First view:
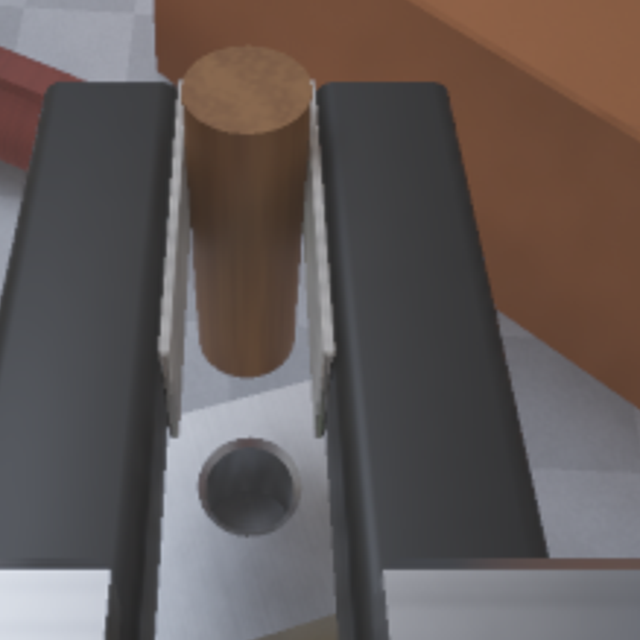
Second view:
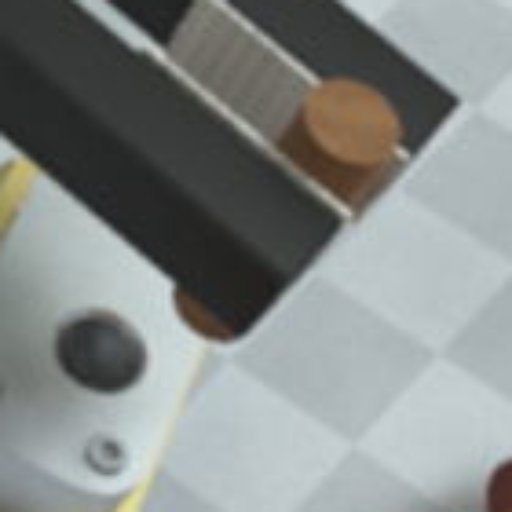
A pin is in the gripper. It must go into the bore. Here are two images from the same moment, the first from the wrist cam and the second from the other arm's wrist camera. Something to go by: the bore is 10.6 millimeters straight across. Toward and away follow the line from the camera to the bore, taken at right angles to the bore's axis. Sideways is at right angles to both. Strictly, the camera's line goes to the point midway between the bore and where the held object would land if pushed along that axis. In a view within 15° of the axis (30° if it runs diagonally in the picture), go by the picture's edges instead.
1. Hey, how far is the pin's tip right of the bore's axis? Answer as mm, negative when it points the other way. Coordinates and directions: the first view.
-0.4

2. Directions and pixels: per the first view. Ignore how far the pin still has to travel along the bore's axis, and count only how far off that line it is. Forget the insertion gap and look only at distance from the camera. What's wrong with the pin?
Too far from the camera.

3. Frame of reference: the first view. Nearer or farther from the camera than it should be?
farther

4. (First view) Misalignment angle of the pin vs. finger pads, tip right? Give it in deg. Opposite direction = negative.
0

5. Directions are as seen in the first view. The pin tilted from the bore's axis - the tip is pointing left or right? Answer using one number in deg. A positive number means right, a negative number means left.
0

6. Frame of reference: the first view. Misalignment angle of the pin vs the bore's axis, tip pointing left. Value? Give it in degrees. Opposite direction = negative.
0
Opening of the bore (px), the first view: (249, 485)
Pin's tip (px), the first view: (246, 335)
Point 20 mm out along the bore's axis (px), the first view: (250, 400)
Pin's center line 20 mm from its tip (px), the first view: (246, 214)
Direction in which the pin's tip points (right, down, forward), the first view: [0.00, 0.66, 0.75]
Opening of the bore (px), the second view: (100, 350)
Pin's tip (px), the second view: (215, 304)
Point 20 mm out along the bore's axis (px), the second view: (161, 262)
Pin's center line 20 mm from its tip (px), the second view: (288, 206)
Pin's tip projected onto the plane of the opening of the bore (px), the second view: (150, 390)
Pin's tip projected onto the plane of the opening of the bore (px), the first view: (246, 425)
